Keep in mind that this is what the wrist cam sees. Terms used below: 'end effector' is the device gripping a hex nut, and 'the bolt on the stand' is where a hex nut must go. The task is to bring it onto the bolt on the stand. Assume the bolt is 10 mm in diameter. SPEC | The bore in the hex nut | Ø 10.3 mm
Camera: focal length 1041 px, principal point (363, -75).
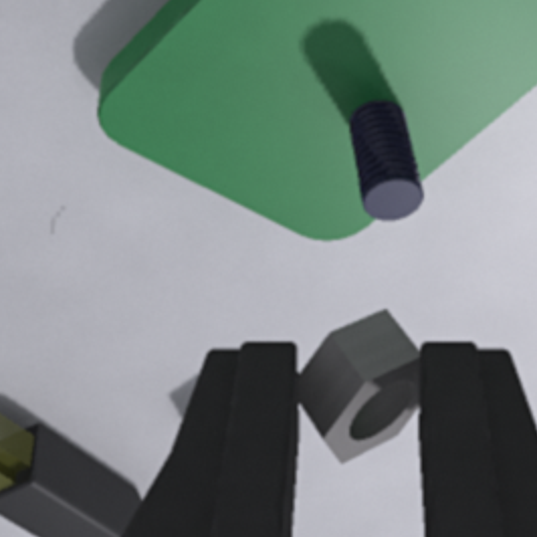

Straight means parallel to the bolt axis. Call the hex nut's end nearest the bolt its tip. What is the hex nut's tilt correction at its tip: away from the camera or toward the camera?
The tip needs 5° away from the camera.
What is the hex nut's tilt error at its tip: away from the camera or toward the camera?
The tip is off by 5° toward the camera.
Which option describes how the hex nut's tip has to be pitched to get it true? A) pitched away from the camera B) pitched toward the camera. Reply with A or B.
A
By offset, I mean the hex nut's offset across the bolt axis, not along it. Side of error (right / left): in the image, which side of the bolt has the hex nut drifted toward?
Left
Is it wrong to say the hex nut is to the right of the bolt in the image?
Yes
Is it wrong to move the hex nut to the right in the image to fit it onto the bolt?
No
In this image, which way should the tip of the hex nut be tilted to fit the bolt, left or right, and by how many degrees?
Right, 26 degrees
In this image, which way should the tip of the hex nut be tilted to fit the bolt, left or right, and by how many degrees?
Right, 26 degrees
